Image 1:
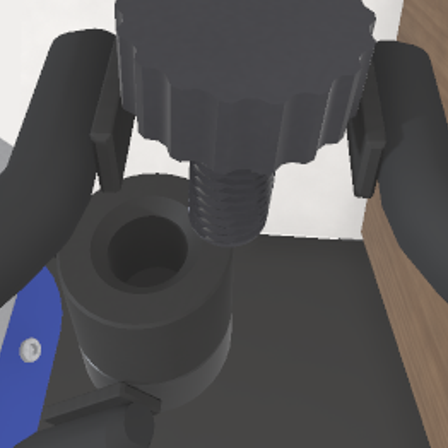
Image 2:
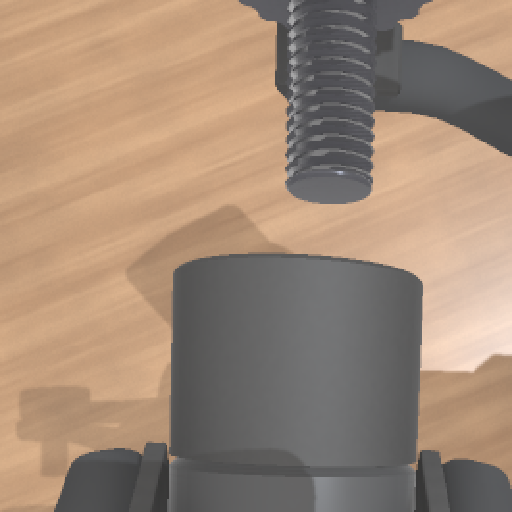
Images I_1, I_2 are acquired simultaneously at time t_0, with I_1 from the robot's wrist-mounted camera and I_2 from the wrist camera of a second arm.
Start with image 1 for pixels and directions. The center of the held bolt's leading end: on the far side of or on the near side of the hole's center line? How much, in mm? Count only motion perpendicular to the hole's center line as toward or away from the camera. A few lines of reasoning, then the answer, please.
Image 1: tip at (228, 213), hole at (147, 242)
Image 2: tip at (329, 191), hole at (299, 278)
Let g be the gap along the axis, d the offset away from image 1's camera, and s the offset to the right in image 1
s ≈ 10.5 mm
In image 1 it looks 1.5 mm out along the axis: 0.53 g + 0.84 d - 0.09 s = 1.5
In image 2 it looks 9.5 mm out along the axis: 0.99 g + 0.02 d - 0.17 s = 9.5
Solving: g = 11.5 mm, d = -4.3 mm
Answer: 4.3 mm to the near side
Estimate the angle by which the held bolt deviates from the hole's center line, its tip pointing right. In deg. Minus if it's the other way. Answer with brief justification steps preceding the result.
Tip at (228, 213)
30 mm back along its center line: (246, 27)
If it were straight, that would be at (232, 29)
The difference has a component of 14.8 px right
At about 10.65 px/mm, that's 14.8 / 10.65 = 1.4 mm
Its tail end leans asin(1.4 / 30) = 3° that way, so its tip points left
Answer: -3
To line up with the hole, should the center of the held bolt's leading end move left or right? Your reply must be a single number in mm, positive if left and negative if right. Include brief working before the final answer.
Tip at (228, 213), hole at (147, 242)
Gap along the axis ≈ 11.5 mm
Pushed straight in, it lands at (227, 263)
Its miss has a component of 78.9 px right
Scale that way ≈ 7.49 px/mm
Offset = 78.9 / 7.49 = 10.5 mm
Answer: 10.5
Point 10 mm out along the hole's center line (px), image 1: (141, 198)
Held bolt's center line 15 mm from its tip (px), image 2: (331, 53)
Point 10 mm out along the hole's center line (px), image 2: (302, 172)
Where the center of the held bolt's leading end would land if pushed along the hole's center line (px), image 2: (326, 297)
